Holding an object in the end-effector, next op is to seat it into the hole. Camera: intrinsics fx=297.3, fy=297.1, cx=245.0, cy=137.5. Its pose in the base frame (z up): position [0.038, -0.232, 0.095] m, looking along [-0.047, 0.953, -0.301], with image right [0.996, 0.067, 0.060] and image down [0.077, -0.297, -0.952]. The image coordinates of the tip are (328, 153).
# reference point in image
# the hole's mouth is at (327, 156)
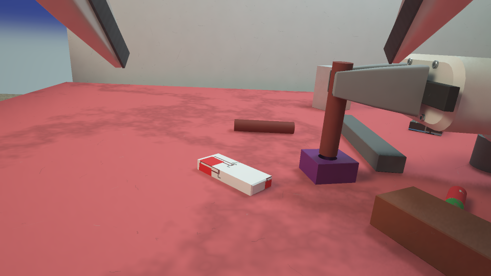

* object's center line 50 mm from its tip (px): (338, 88)
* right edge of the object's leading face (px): (337, 154)
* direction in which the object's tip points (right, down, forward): [-0.06, 0.93, 0.35]
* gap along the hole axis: 3 mm
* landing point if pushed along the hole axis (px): (327, 156)
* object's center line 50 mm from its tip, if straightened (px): (338, 87)
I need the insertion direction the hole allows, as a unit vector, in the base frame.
[0.00, 0.00, -1.00]
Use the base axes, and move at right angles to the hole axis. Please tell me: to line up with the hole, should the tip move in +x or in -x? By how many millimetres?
0 mm
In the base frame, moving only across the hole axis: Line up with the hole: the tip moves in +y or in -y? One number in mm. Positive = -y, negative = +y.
0
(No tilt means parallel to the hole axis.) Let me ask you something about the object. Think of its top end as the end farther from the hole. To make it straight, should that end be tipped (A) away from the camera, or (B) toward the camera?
A
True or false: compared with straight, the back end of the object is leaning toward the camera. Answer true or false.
true
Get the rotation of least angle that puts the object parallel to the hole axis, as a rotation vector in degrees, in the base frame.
[-3, 0, 0]
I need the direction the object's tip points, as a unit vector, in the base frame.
[0.00, 0.05, -1.00]
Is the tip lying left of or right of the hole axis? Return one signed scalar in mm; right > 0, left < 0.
0
